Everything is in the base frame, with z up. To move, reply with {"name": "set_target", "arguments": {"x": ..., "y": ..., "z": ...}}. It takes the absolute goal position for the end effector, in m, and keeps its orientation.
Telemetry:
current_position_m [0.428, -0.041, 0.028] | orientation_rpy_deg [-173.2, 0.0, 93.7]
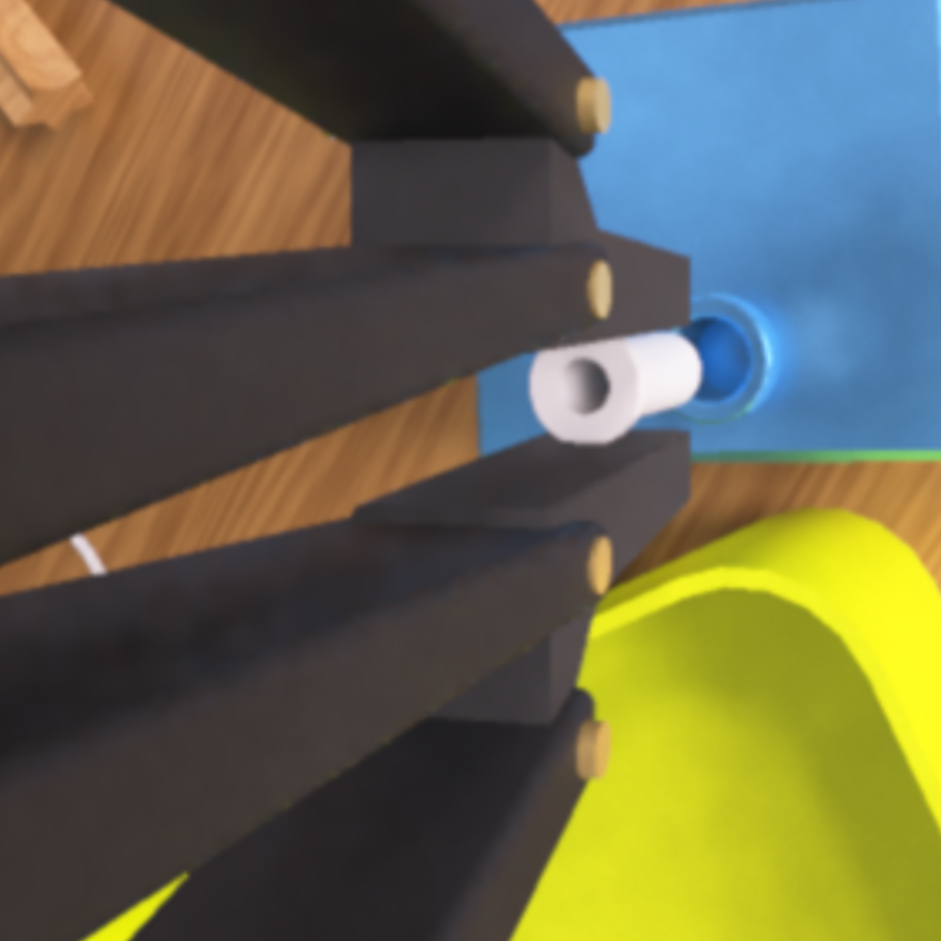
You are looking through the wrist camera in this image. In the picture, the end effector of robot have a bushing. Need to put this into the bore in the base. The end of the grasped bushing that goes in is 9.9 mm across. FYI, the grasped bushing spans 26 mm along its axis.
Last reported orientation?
[-173.2, 0.0, 93.7]
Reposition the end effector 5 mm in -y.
{"name": "set_target", "arguments": {"x": 0.428, "y": -0.046, "z": 0.028}}
